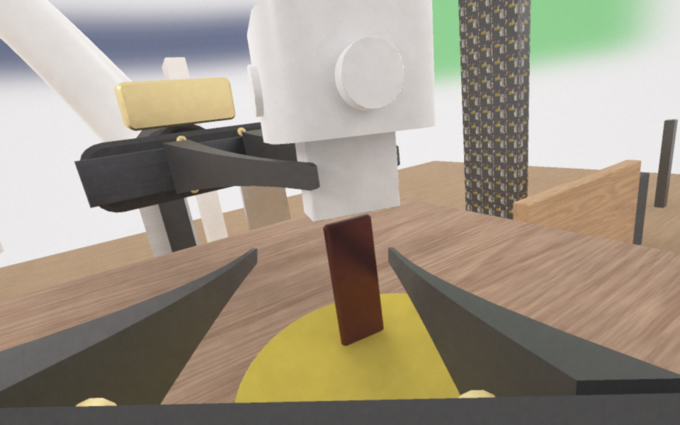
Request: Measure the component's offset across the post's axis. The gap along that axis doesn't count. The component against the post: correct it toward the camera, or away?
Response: away
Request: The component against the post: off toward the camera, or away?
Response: toward the camera
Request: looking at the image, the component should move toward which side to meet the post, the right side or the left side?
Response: the left side
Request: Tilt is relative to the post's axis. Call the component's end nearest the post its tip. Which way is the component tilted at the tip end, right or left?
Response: Left
